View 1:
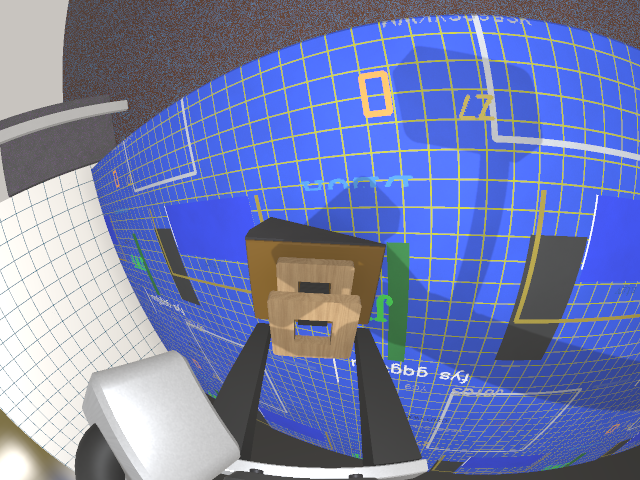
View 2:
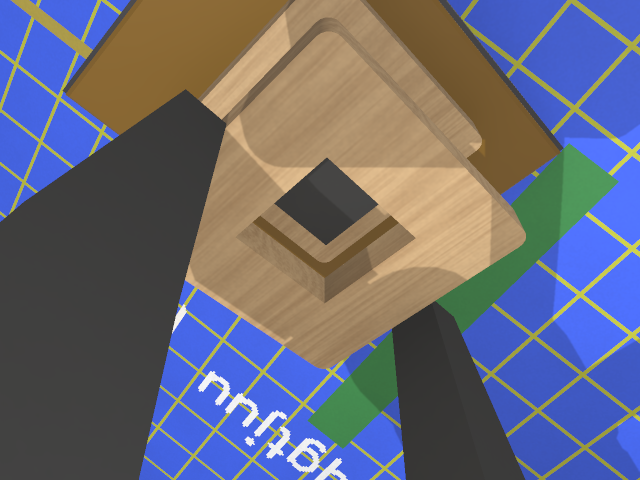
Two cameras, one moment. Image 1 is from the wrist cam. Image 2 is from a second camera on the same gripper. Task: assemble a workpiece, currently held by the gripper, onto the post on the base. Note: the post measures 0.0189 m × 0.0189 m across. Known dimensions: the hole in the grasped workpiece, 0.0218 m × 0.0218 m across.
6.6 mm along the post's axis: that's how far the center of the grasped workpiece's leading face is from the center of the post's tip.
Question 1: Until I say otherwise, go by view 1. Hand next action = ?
It's lined up and straight, so slide it straight on.
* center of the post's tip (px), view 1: (312, 315)
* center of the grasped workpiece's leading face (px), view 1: (313, 324)
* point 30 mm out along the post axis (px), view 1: (310, 354)
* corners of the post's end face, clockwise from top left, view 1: (297, 303), (329, 305), (327, 326), (297, 324)
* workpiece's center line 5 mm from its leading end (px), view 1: (313, 330)
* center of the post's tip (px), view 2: (326, 189)
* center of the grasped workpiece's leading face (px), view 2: (325, 213)
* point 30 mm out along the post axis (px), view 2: (328, 298)
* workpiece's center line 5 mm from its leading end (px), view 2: (325, 230)
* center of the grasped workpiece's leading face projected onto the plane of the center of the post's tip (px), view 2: (325, 194)
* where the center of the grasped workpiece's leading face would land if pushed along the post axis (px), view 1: (313, 316)
